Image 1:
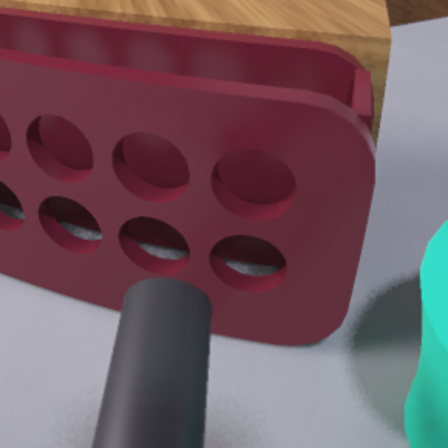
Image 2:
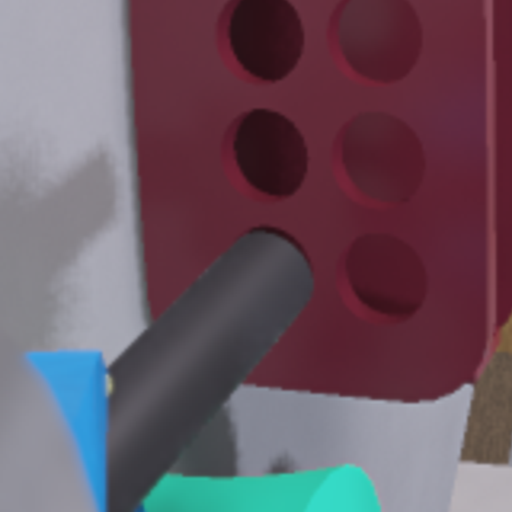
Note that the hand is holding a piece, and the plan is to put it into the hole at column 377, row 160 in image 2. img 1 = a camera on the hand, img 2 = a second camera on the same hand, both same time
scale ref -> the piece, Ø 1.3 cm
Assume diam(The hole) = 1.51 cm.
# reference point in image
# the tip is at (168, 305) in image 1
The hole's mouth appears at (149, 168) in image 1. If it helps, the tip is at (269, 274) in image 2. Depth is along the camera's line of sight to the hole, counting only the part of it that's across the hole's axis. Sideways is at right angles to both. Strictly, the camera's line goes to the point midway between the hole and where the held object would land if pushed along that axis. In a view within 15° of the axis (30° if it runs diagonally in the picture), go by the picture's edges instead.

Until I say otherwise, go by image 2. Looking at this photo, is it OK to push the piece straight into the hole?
No. Tilt the piece's rear end 4° right and 13° up in the image, pivoting on its tip. Shift the piece 7.7 mm right and 11.6 mm up in the image. Then slide it straight in.
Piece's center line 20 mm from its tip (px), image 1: (152, 421)
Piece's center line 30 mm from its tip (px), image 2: (157, 396)
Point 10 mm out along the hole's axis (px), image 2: (355, 174)
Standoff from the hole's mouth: 24.0 mm
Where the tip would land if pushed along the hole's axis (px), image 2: (331, 230)
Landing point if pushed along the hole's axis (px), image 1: (210, 214)

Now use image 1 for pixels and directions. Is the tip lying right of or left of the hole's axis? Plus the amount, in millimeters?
Right, 13.7 mm
